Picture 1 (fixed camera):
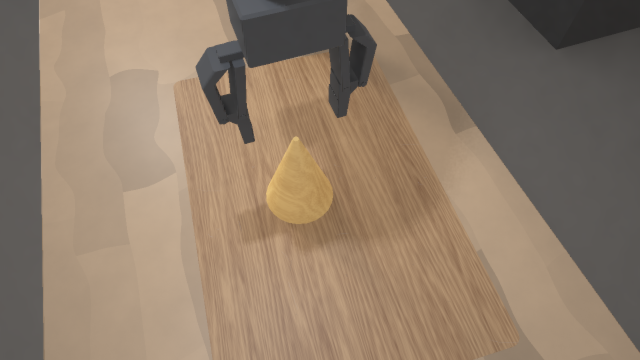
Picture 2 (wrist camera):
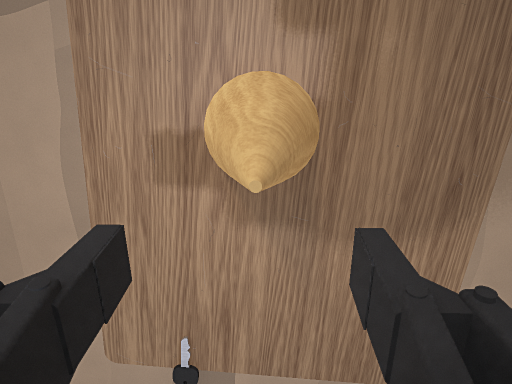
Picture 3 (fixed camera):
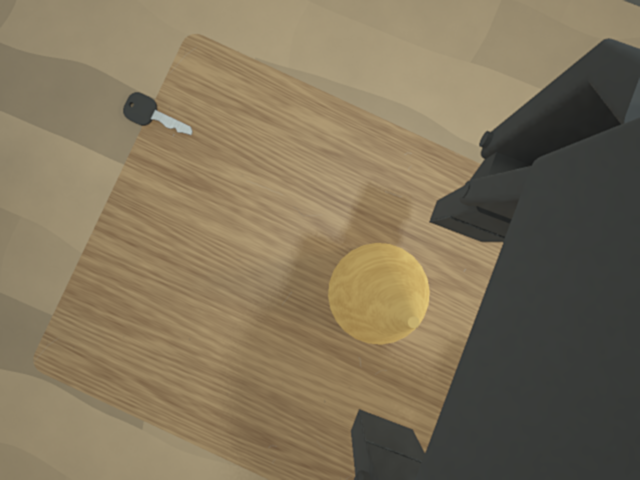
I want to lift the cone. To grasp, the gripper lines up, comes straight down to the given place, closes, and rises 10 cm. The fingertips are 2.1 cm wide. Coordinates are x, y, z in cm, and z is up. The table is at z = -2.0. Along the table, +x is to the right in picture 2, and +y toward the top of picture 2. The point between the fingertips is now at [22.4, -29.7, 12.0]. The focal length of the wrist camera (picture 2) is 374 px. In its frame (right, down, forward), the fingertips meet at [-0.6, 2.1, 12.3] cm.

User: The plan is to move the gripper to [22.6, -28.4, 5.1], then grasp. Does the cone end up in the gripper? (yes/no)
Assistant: yes

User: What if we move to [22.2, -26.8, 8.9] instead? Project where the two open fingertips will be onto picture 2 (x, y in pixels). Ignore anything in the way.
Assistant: [143, 145] and [337, 146]

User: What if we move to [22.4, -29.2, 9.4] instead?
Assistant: [150, 207] and [339, 209]

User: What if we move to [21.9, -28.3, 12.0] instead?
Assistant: [110, 215] and [343, 218]

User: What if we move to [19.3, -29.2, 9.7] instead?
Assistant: [69, 210] and [259, 212]
